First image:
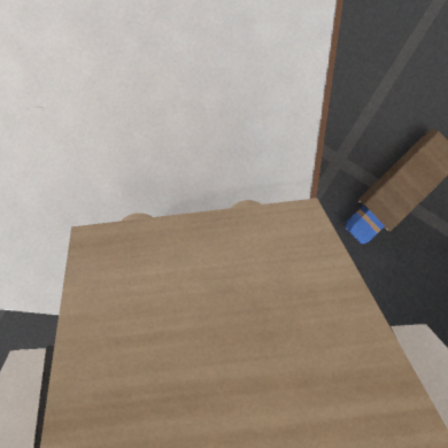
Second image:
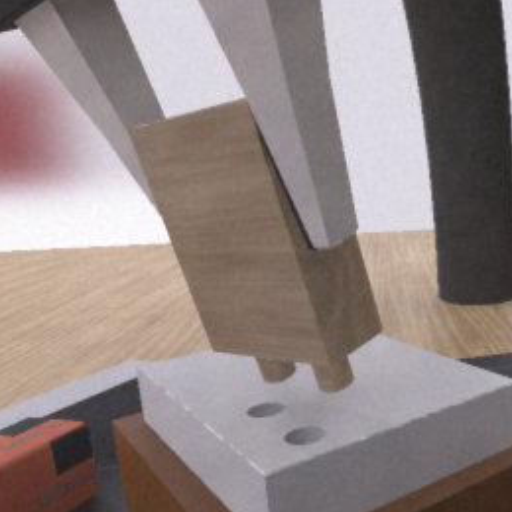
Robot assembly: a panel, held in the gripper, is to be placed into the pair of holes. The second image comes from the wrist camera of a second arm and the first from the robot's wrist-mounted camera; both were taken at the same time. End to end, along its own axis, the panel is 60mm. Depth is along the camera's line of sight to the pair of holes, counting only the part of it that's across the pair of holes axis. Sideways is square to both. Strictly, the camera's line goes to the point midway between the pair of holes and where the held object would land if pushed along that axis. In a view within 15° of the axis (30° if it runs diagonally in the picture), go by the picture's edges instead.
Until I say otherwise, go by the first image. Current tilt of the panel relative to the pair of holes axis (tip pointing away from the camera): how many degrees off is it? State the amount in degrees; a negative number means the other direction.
-10
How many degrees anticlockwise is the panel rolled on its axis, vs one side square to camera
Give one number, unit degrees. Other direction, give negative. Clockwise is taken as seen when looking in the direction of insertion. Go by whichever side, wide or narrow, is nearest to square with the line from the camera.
-4
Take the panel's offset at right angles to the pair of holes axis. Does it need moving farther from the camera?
Yes.
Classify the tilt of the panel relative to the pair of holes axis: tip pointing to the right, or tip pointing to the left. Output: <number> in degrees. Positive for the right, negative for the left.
8
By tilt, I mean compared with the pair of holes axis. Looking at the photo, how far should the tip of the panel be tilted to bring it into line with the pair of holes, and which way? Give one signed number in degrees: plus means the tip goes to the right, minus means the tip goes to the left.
-8°
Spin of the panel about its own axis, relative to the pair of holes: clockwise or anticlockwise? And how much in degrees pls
Anticlockwise, 15°
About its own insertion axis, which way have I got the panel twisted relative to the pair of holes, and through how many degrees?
Counterclockwise, through 15 degrees.
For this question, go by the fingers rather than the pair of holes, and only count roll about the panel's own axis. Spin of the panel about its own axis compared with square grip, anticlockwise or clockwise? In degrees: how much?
Anticlockwise, 3°
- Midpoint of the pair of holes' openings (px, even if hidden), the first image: (200, 258)
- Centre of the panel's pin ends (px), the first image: (192, 225)
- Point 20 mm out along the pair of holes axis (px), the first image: (220, 304)
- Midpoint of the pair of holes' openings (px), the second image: (284, 421)
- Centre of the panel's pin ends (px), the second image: (307, 380)
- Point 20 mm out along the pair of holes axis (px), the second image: (275, 332)
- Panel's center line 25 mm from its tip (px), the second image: (273, 277)
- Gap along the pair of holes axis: 6.5 mm
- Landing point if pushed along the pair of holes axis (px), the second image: (310, 407)
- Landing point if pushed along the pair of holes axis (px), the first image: (187, 214)
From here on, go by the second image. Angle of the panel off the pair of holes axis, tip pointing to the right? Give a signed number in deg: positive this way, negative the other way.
12
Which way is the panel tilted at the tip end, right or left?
Right
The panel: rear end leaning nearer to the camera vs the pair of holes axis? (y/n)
Yes
